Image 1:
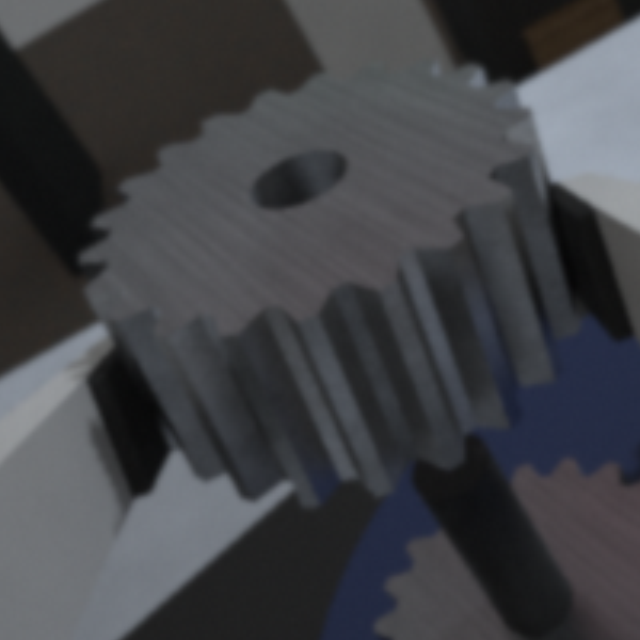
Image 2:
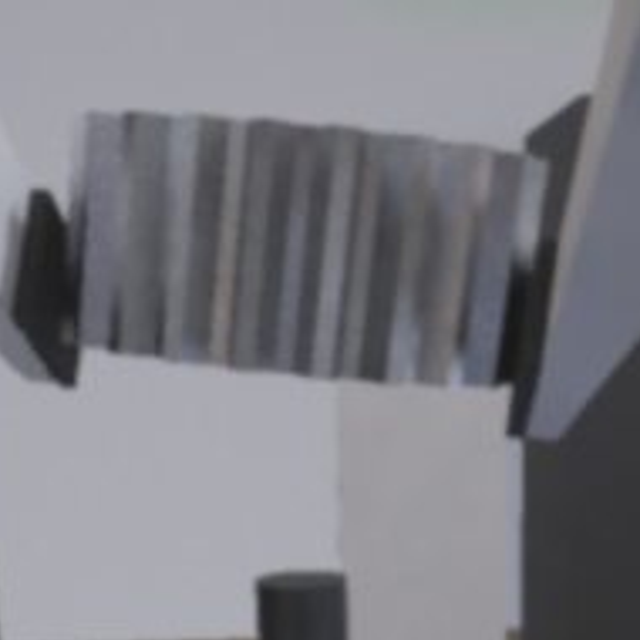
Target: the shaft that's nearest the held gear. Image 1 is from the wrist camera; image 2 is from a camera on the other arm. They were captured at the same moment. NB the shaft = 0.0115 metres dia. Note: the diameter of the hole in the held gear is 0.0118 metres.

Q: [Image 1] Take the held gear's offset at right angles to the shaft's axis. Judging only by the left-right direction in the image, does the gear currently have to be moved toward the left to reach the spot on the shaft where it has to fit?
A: No

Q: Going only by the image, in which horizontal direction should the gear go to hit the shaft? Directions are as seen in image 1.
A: Rightward

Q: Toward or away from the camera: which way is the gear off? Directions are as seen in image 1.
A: Toward the camera

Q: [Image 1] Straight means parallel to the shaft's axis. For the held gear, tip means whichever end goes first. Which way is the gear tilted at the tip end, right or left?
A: Left
